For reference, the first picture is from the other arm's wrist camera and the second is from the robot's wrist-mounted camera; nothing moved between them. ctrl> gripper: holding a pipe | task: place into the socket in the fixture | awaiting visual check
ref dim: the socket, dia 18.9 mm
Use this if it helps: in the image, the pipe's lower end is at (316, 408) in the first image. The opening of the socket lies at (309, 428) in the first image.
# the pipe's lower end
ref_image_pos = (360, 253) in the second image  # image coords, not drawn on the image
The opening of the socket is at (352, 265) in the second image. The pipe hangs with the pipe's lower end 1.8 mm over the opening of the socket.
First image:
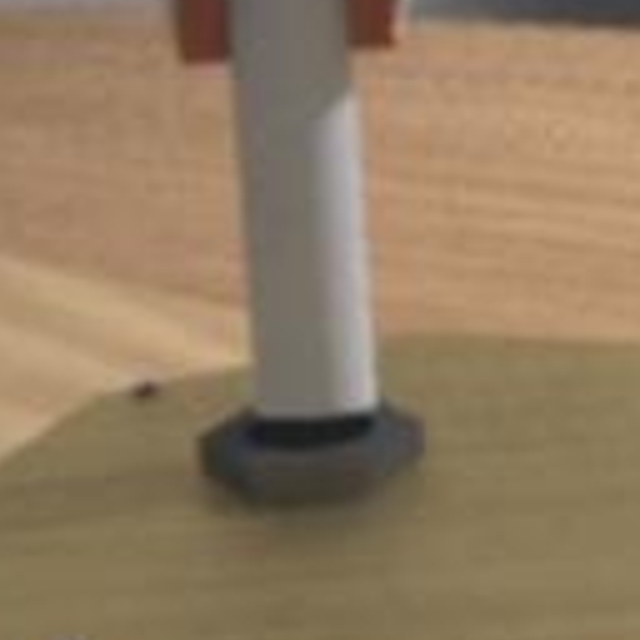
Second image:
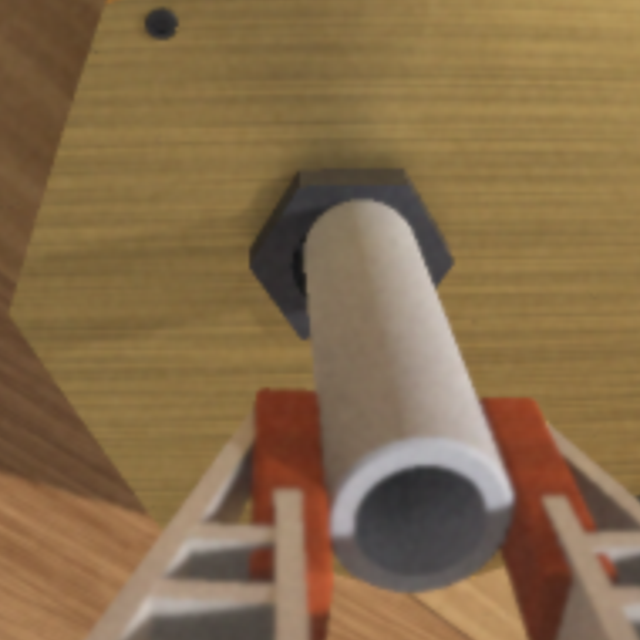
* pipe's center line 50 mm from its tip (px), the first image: (291, 60)
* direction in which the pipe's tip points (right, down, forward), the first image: [0.05, 0.97, 0.22]
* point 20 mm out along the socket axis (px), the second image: (363, 340)
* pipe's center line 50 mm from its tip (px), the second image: (396, 410)
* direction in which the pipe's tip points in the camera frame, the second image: [0.00, -0.38, 0.92]
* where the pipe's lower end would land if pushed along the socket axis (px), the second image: (359, 247)
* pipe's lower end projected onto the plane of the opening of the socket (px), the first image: (317, 420)
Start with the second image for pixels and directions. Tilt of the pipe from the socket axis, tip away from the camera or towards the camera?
away
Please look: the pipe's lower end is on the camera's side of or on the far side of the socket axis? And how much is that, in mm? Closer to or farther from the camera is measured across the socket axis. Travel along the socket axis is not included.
camera's side, 3.0 mm
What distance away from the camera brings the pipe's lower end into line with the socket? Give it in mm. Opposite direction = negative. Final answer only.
3.0
